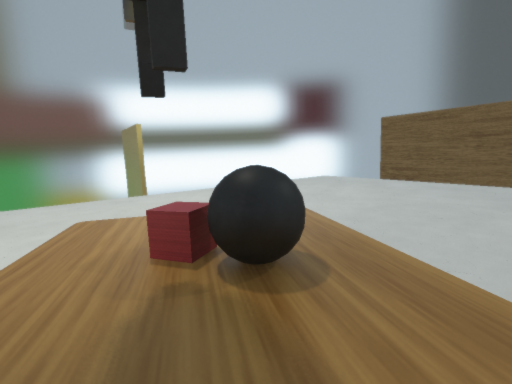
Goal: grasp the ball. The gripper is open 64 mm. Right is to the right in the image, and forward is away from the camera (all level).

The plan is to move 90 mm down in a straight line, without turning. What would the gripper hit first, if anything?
The cube
